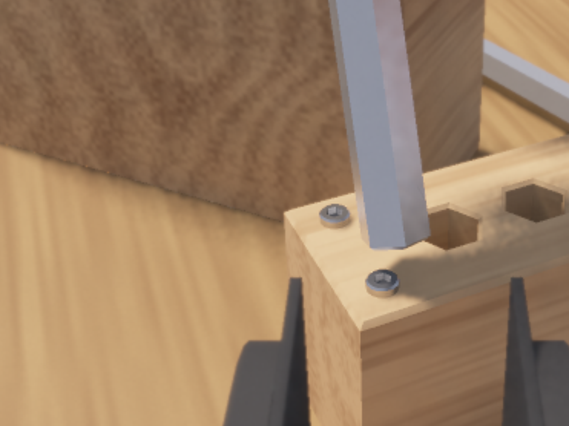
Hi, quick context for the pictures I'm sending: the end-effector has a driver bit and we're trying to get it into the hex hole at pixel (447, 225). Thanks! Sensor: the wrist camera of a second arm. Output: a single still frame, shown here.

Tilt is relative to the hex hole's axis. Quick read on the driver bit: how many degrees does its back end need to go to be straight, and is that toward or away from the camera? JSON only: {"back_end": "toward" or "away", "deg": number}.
{"back_end": "toward", "deg": 20}

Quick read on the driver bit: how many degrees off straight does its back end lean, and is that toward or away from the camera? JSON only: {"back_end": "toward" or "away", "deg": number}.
{"back_end": "away", "deg": 20}

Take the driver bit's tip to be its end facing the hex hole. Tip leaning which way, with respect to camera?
Toward the camera.

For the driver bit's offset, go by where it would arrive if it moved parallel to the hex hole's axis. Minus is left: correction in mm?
7 mm

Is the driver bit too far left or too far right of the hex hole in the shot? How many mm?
Left, 7 mm

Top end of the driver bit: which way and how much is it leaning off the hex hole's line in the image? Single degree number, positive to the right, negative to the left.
-8°

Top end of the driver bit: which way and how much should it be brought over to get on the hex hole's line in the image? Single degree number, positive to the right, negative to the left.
8°

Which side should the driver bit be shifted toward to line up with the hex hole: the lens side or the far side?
the far side

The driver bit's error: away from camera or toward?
Toward the camera.

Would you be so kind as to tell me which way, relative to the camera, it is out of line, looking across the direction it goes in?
Toward the camera
